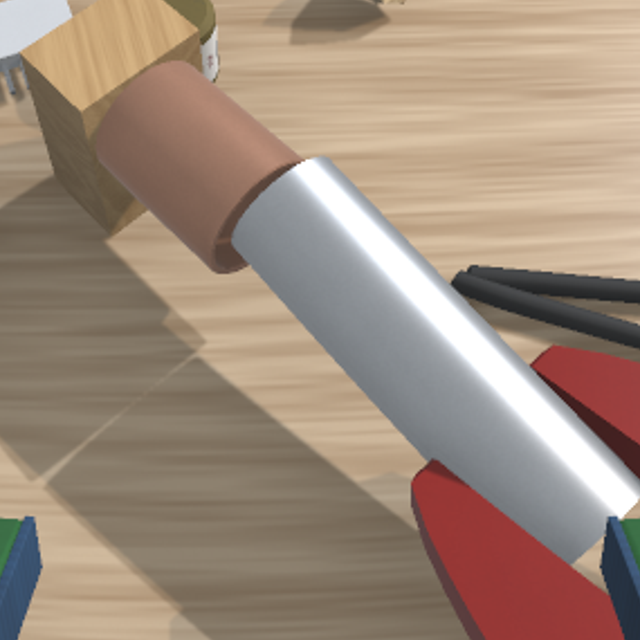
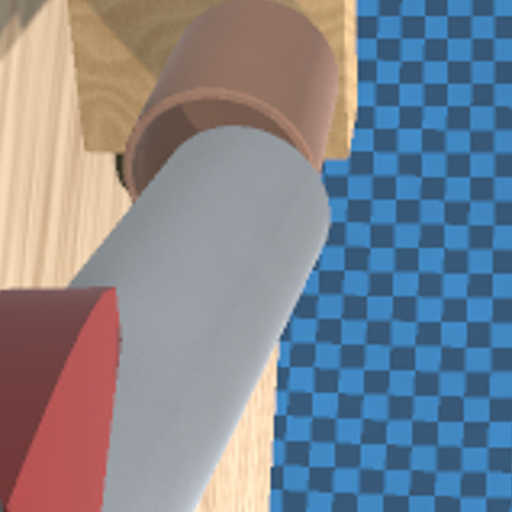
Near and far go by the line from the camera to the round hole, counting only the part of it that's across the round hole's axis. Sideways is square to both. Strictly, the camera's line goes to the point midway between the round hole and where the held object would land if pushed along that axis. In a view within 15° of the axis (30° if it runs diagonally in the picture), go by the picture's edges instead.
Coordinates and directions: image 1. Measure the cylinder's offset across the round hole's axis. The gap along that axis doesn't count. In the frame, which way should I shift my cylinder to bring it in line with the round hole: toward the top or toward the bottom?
bottom

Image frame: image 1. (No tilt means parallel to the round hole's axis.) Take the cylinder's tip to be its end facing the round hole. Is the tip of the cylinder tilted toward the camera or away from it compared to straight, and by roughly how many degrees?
Toward the camera, 5°

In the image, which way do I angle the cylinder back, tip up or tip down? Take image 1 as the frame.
Tip down
